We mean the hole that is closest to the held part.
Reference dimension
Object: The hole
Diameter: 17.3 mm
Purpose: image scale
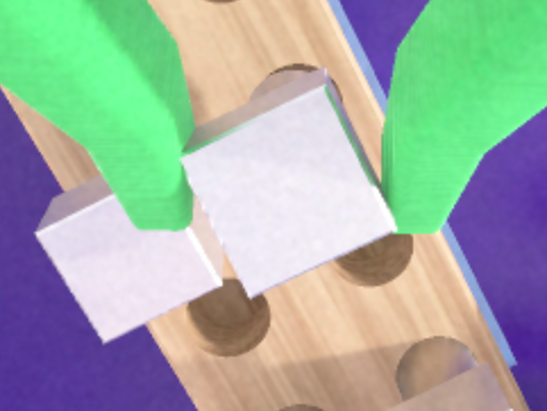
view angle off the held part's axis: 10.3°
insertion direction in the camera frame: [-0.09, -0.27, 0.96]
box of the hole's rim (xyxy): [253, 63, 343, 151]
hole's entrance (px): (298, 108)
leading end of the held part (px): (293, 117)
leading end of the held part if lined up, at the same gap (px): (302, 124)
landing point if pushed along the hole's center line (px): (289, 101)
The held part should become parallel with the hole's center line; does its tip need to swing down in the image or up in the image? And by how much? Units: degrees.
up, 3.8°
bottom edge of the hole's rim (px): (298, 151)
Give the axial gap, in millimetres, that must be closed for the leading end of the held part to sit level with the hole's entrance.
Can't tell exactly from nearly end-on: probably 0 to 16 mm. A look from the side would help.
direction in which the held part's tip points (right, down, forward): [-0.03, -0.21, 0.98]
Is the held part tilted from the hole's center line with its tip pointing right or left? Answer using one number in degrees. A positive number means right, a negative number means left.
3.9
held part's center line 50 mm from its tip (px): (287, 185)
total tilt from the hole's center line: 5.5°
